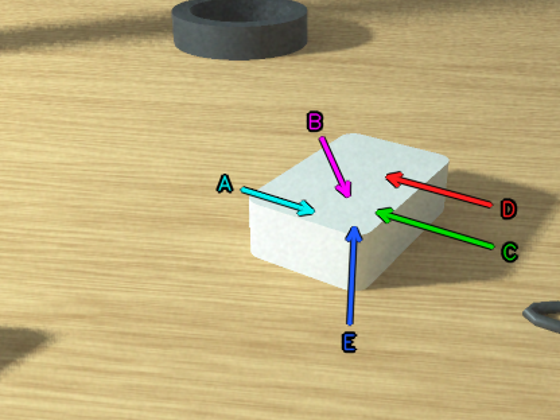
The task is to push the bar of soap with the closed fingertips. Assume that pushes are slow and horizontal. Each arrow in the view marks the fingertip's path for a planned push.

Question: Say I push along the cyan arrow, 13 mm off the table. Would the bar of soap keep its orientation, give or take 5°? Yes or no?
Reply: No
